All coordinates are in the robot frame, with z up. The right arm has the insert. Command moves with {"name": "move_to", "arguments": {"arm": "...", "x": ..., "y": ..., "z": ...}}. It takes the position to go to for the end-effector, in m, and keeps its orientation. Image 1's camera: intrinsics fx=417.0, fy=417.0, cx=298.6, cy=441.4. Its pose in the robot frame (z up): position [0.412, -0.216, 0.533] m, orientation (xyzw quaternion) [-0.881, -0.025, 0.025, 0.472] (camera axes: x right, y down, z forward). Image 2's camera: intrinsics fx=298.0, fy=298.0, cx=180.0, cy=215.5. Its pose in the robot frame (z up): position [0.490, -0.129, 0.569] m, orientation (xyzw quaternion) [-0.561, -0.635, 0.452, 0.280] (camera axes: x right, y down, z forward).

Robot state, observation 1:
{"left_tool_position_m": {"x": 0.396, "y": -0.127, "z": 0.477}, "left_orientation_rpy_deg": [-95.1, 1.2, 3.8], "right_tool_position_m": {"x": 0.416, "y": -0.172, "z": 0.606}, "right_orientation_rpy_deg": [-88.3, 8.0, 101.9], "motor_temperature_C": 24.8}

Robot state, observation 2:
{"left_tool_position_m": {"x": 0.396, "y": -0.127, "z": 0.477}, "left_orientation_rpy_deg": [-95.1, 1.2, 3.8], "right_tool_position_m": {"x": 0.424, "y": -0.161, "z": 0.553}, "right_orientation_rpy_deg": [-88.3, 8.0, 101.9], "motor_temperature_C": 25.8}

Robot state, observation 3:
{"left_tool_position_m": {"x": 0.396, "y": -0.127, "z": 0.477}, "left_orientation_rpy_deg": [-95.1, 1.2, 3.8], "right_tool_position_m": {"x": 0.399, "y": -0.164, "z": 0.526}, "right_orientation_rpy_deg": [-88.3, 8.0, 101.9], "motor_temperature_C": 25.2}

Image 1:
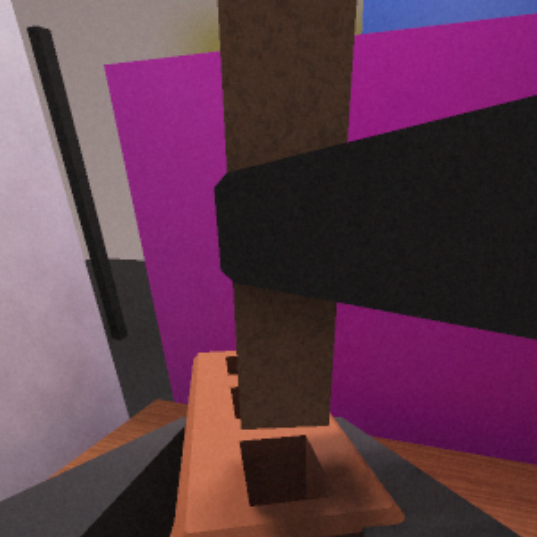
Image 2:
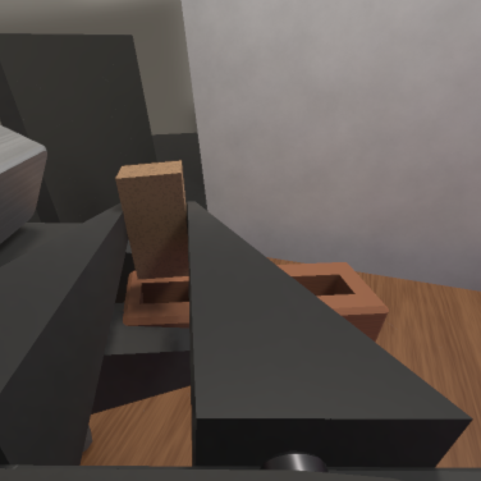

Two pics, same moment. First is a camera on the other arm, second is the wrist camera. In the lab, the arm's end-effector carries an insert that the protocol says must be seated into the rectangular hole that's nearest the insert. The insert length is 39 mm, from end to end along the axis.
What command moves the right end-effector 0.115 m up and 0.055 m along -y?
{"name": "move_to", "arguments": {"arm": "right", "x": 0.399, "y": -0.219, "z": 0.641}}
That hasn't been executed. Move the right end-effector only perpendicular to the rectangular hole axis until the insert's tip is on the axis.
{"name": "move_to", "arguments": {"arm": "right", "x": 0.399, "y": -0.164, "z": 0.526}}
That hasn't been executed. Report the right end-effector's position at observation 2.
{"x": 0.424, "y": -0.161, "z": 0.553}
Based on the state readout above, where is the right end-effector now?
{"x": 0.399, "y": -0.164, "z": 0.526}
